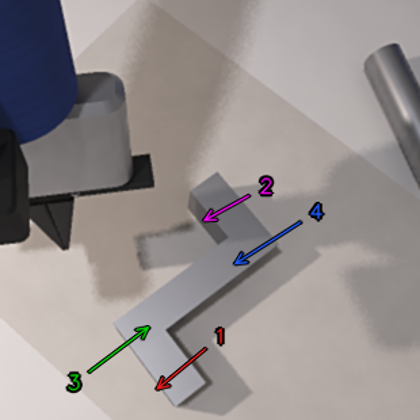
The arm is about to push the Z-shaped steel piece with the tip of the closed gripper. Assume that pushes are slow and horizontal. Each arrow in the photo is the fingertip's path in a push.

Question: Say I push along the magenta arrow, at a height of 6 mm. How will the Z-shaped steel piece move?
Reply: It slides, and turns counterclockwise by about 10° (seen from above).
